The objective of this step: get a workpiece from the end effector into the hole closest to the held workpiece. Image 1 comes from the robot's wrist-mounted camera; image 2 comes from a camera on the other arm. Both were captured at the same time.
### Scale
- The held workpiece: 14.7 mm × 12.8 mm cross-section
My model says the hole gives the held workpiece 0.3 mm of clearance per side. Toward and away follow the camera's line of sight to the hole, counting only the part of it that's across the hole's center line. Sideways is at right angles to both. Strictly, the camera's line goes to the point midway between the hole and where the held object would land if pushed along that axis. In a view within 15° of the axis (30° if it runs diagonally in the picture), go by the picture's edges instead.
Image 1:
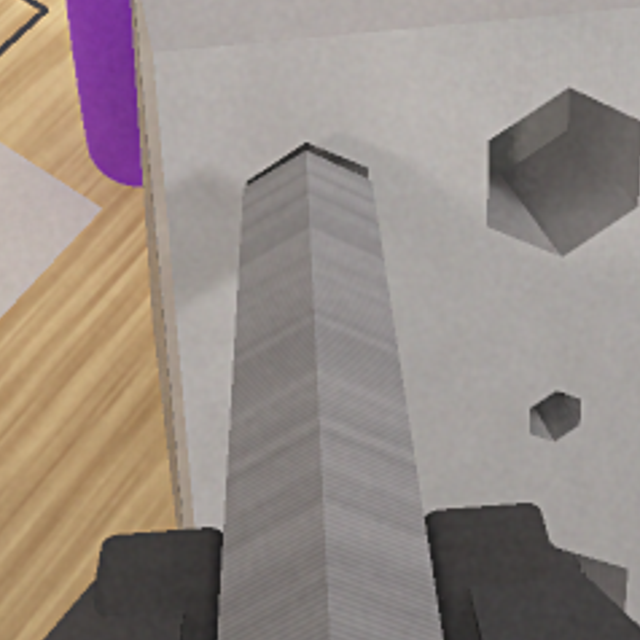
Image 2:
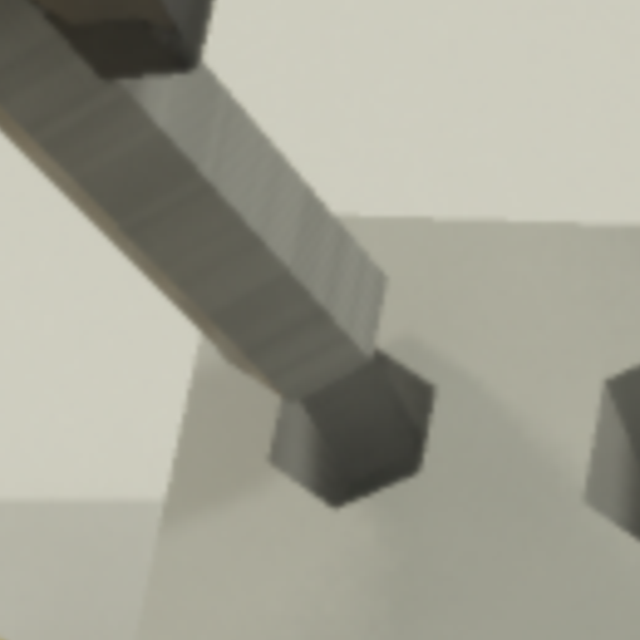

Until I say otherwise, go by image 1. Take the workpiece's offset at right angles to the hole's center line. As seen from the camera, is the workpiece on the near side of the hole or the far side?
near
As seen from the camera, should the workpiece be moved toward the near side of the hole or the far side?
far
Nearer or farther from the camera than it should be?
nearer
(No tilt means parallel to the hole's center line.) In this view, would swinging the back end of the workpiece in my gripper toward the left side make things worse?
Yes
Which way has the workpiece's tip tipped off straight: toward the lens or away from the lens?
Away from the lens, by 3°.
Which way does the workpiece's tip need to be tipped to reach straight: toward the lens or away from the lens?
Toward the lens, by 3°.
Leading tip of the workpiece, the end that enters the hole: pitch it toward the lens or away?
Toward the lens
